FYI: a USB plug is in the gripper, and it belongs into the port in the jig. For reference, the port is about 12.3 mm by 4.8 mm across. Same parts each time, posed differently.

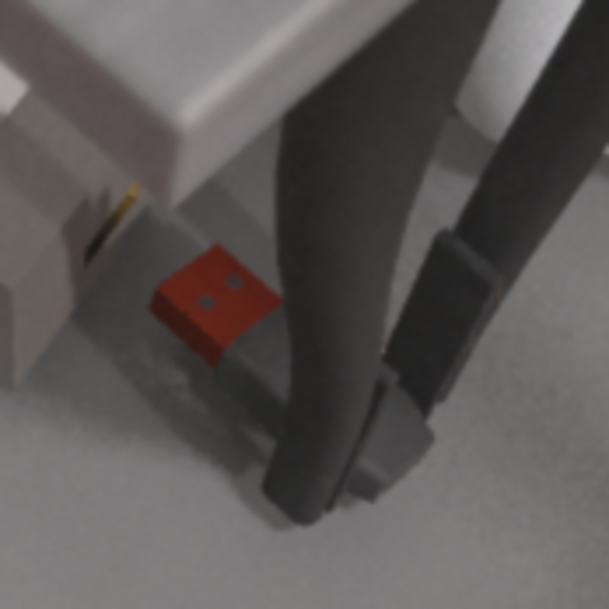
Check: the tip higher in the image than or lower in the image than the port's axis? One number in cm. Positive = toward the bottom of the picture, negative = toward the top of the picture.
0.11
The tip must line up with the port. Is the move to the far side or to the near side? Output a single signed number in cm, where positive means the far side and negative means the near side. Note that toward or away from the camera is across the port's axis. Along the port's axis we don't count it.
-0.16
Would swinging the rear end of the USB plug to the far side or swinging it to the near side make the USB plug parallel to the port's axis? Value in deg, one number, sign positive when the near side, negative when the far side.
-5.4
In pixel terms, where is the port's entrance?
[111, 223]
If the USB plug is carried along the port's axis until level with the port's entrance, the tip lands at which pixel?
[110, 233]
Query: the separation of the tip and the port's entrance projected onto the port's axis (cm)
1.07 cm

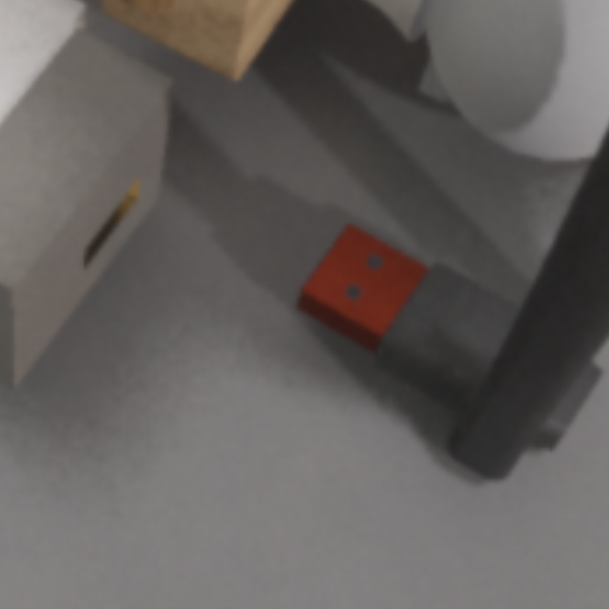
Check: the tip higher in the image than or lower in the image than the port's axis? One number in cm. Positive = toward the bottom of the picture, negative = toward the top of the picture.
-0.83
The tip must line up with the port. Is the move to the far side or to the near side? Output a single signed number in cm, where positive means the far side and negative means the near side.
-1.14
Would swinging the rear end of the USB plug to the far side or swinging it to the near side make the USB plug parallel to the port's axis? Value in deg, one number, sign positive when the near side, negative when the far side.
0.0
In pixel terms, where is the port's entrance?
[111, 223]
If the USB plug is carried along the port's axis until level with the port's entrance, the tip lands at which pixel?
[164, 174]
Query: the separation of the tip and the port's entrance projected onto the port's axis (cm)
2.36 cm

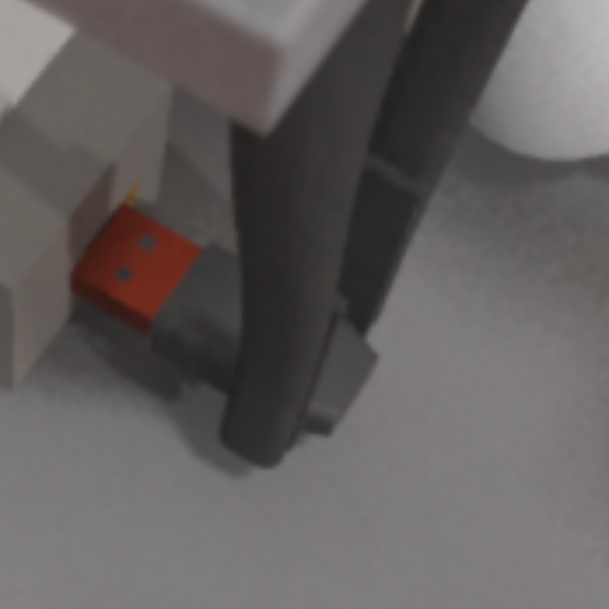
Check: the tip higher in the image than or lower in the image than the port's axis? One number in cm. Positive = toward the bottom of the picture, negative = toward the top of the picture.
0.33
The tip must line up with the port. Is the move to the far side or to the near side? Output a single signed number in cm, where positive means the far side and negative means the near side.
0.21
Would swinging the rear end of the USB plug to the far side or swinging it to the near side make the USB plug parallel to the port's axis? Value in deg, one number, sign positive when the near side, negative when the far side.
0.2
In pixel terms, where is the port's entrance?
[111, 223]
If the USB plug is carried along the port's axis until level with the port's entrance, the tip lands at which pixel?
[94, 245]
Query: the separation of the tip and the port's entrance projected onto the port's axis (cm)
0.02 cm

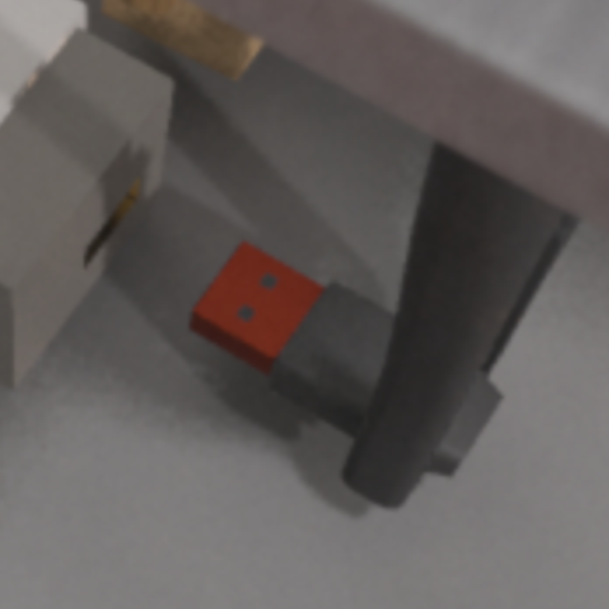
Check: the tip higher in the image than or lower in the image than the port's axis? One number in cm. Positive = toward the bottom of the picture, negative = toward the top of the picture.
0.00
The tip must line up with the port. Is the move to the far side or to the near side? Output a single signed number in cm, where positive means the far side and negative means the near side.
0.00
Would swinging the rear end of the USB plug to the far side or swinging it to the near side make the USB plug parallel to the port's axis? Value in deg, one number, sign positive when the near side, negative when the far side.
0.0
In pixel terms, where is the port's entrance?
[111, 223]
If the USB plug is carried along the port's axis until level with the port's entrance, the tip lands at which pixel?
[111, 223]
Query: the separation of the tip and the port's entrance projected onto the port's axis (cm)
1.51 cm

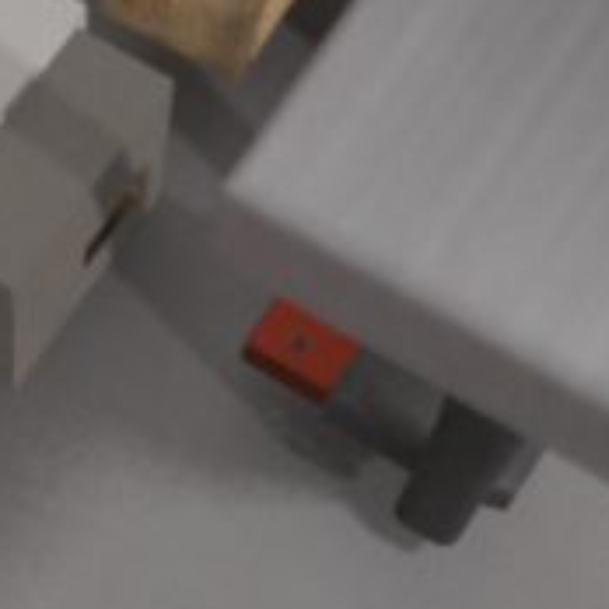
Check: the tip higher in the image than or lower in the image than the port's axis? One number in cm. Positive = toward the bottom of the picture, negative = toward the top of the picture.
0.00
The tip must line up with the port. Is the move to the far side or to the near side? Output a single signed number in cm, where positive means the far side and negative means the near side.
0.00
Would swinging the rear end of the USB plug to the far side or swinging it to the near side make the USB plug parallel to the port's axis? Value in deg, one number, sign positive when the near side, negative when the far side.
-0.2
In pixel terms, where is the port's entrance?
[111, 223]
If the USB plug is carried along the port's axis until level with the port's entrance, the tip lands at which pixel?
[111, 223]
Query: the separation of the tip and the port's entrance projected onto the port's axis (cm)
2.26 cm

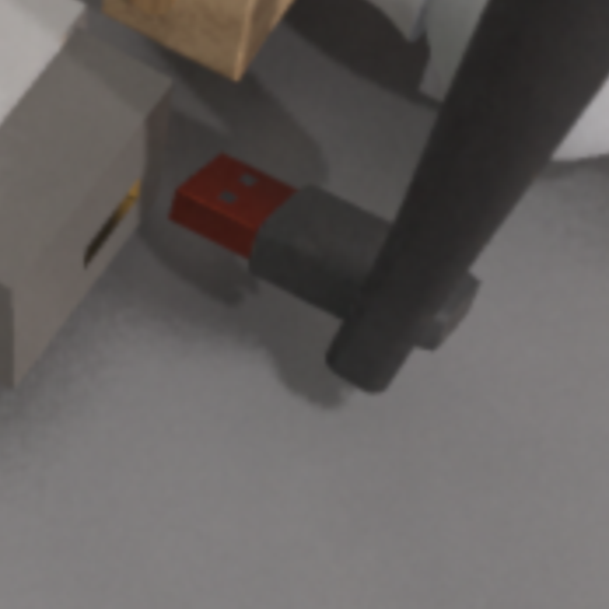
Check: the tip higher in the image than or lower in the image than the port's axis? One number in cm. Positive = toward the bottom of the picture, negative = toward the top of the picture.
-0.89
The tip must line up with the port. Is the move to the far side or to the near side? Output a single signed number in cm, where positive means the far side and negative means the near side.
-0.48
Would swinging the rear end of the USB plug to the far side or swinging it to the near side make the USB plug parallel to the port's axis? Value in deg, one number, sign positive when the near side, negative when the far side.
-5.0
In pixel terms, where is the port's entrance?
[111, 223]
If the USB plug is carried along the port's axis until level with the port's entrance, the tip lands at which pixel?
[155, 162]
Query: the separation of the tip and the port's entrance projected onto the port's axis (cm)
0.57 cm

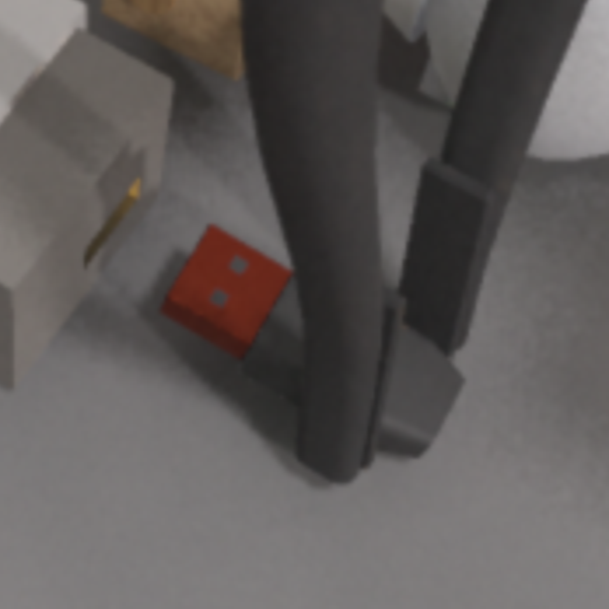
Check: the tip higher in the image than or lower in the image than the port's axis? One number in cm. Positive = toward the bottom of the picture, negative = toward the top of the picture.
0.01
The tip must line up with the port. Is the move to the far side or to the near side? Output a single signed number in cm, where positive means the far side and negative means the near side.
-0.01
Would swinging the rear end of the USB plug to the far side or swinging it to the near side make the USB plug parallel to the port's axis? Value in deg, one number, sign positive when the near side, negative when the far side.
10.0
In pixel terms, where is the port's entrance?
[111, 223]
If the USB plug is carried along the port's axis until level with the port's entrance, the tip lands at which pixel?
[111, 224]
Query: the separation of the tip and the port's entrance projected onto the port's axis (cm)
1.06 cm

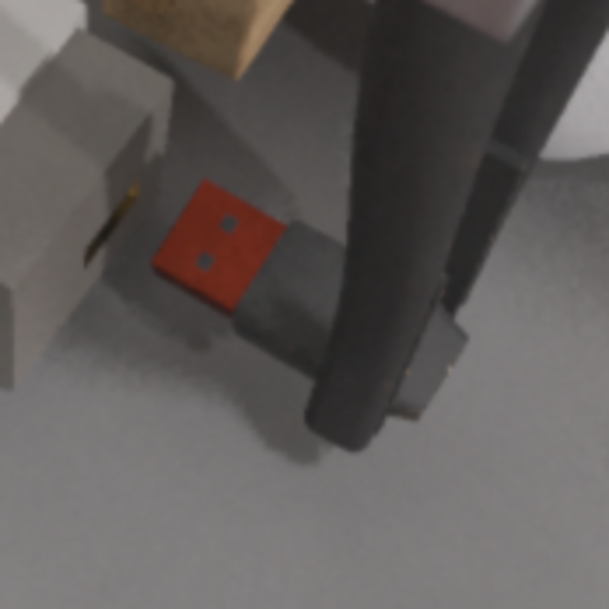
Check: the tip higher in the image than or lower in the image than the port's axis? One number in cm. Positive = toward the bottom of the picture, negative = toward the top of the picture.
-0.37
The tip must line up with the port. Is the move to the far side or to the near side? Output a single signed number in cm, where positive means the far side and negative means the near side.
0.27
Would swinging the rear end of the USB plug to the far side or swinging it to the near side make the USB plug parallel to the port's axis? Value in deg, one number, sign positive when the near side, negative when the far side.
-0.5
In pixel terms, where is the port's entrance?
[111, 223]
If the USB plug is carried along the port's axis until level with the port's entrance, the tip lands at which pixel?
[121, 193]
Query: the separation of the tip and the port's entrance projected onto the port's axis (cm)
0.81 cm
